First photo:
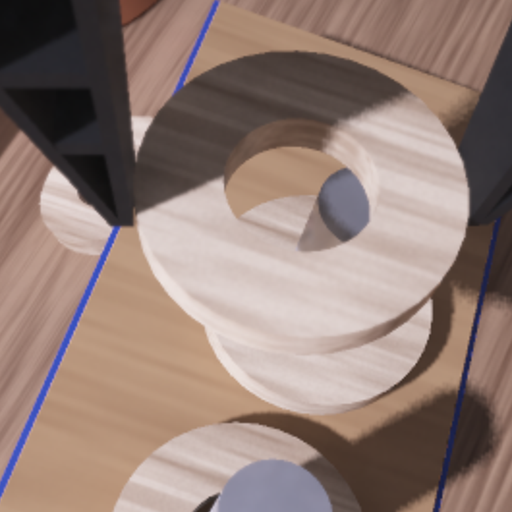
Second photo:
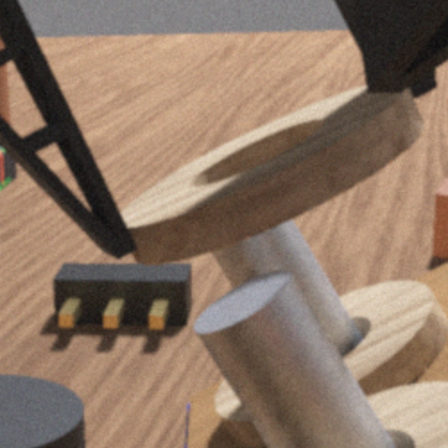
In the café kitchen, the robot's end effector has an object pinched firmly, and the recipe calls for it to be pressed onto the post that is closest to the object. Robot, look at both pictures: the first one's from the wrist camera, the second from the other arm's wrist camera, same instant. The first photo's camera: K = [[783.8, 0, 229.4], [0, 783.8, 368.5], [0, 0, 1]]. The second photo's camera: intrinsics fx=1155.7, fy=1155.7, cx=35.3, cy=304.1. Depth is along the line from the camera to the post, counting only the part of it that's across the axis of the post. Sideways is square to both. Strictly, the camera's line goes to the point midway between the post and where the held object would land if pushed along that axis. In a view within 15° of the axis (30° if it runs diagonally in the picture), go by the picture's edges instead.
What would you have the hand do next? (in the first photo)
Tilt the object's back end 4.8° to the right and 2.4° away from the viewer, pivoting on its leading end. Shift the object 9.8 mm to the right and 12.5 mm away from the viewer. Then guide it straight on.
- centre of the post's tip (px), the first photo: (366, 207)
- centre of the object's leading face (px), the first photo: (296, 208)
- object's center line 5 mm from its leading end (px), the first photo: (300, 189)
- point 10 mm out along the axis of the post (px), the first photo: (385, 171)
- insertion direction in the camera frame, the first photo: [-0.13, 0.36, 0.92]
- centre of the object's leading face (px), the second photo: (273, 191)
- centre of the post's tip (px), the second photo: (242, 301)
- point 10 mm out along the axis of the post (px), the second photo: (207, 244)
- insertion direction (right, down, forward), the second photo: [0.54, 0.82, 0.19]
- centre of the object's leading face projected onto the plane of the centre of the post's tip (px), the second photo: (304, 243)
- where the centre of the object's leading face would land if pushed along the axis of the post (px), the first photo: (283, 241)

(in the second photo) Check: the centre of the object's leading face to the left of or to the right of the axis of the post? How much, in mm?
right, 12.3 mm

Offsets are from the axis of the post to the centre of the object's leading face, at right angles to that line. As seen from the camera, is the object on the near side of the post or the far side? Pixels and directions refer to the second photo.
far

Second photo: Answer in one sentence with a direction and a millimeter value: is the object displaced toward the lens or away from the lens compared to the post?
It is displaced 10.1 mm away from the lens.
